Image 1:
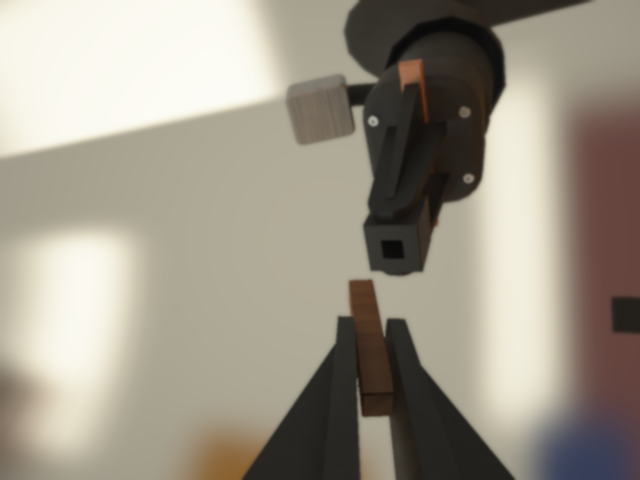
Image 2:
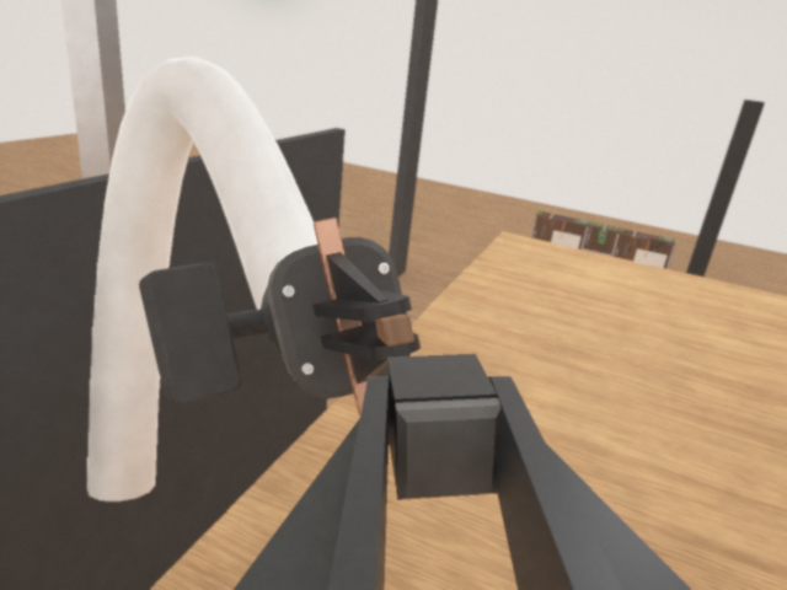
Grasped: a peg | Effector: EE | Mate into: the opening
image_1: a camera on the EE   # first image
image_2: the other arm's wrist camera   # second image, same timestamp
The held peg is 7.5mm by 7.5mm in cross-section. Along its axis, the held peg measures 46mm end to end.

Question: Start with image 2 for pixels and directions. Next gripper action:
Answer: Swing the peg's back end 5° to the right and 19° toward the viewer, pivoting on its leading end. Twist it 9° anticlockwise, as seen from its back end. Move the peg 3 mm to the right and 4 mm away from the viewer. Then push it straight in.
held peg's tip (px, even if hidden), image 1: (360, 288)
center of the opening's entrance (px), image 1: (392, 249)
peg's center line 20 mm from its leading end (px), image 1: (366, 331)
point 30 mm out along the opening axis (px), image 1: (373, 301)
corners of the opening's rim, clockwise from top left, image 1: (380, 240), (402, 240), (404, 259), (383, 258)
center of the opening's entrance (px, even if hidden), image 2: (430, 394)
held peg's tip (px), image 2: (398, 331)
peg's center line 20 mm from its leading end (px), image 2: (392, 328)
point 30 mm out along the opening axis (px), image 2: (414, 341)
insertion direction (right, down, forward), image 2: [0.10, 0.32, -0.94]
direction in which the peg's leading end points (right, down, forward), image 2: [0.10, -0.02, -1.00]
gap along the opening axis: 30 mm
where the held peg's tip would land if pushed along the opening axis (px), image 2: (411, 381)
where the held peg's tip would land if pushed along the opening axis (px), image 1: (381, 239)

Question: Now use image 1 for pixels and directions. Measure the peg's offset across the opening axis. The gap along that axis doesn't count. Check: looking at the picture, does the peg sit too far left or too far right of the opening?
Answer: Too far left

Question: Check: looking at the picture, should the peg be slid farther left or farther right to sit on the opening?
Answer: Farther right

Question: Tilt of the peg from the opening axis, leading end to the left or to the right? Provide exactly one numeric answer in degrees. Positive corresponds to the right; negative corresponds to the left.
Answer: -18

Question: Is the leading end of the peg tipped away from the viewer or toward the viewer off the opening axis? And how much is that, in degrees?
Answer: 9° away

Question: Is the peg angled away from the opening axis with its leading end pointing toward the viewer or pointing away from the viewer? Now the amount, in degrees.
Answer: 9° away
